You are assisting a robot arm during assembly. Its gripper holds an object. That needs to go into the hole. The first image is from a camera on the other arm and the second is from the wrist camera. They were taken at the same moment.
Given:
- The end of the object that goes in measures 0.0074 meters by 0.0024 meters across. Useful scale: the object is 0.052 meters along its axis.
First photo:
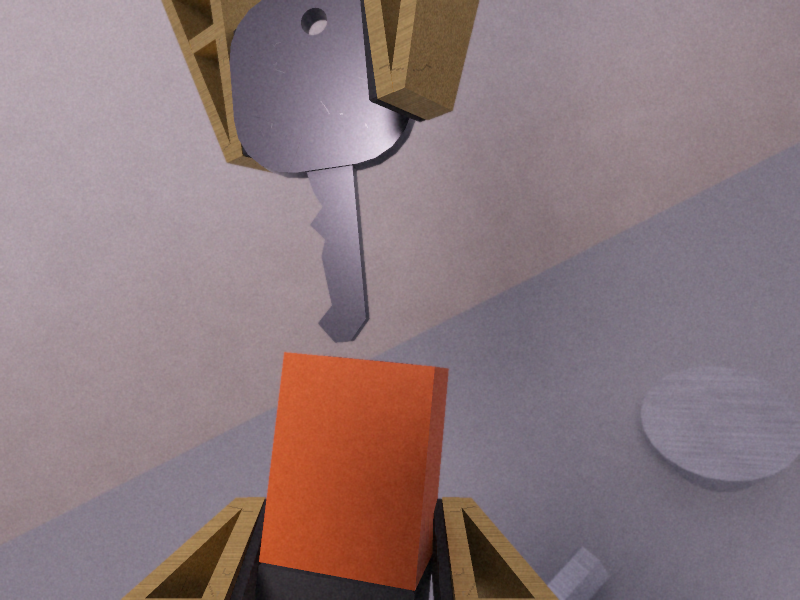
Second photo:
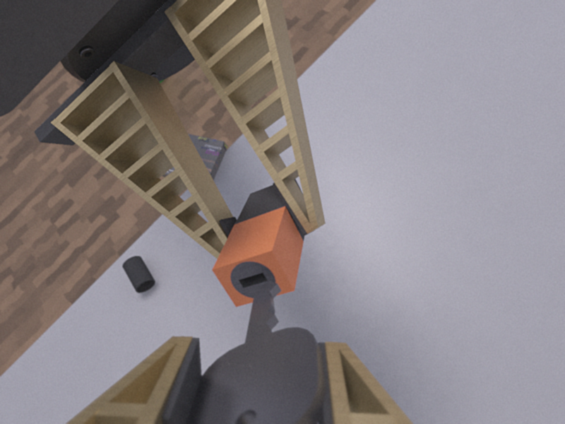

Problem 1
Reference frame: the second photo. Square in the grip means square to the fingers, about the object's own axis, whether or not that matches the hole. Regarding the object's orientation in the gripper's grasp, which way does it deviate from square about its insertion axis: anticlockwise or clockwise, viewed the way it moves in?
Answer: Anticlockwise
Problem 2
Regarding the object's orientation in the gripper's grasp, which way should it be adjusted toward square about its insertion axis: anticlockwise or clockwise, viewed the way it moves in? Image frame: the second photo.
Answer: Clockwise
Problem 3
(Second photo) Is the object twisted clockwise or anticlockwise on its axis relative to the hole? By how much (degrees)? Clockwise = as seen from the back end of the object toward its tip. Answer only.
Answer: anticlockwise, 1.2 degrees
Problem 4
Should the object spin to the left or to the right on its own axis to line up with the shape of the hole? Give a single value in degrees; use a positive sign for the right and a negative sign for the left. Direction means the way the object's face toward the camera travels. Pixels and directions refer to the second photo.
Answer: 1.2
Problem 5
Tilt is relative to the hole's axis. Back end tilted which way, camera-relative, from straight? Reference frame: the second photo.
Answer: Toward the camera.
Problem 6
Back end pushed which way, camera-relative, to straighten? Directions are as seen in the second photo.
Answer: Away from the camera.
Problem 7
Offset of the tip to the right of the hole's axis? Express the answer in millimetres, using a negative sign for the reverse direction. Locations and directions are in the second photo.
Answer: 4.9
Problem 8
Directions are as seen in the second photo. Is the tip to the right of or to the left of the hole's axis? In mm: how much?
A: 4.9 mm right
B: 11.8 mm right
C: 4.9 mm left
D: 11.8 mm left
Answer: A
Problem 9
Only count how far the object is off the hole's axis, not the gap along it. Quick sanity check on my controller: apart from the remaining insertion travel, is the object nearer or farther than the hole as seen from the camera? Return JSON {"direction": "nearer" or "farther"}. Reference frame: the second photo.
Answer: {"direction": "nearer"}
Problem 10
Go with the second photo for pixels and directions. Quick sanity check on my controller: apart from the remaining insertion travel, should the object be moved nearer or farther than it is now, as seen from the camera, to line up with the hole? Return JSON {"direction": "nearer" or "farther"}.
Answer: {"direction": "farther"}
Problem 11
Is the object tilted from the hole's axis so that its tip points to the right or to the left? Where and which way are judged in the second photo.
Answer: left
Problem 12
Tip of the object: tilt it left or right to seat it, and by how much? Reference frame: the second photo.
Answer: Right by 3.7°
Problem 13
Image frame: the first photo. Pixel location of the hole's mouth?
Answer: (371, 360)
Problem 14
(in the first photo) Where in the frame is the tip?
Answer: (344, 341)
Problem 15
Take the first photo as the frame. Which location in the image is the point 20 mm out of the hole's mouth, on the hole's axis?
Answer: (386, 219)
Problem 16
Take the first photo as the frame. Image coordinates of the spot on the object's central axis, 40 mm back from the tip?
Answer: (321, 71)
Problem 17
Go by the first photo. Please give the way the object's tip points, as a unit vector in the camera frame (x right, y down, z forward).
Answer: [0.09, 0.99, -0.05]
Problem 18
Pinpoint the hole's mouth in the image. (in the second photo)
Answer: (253, 280)
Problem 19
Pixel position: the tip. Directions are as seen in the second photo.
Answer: (269, 286)
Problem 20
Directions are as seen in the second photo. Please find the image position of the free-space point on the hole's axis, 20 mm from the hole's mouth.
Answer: (235, 331)
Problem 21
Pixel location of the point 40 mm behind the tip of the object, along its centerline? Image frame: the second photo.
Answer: (254, 396)
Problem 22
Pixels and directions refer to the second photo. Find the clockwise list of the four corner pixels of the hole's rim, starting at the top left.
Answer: (238, 279), (262, 272), (267, 280), (243, 288)
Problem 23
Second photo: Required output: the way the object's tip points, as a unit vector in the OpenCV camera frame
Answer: [0.04, -0.33, 0.94]
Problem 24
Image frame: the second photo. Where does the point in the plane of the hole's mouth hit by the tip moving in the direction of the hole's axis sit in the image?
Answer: (270, 281)
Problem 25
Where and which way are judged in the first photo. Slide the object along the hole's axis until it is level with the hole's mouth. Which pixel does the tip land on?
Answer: (343, 358)
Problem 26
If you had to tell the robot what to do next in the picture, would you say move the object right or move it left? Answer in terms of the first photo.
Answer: I'd say move it right.
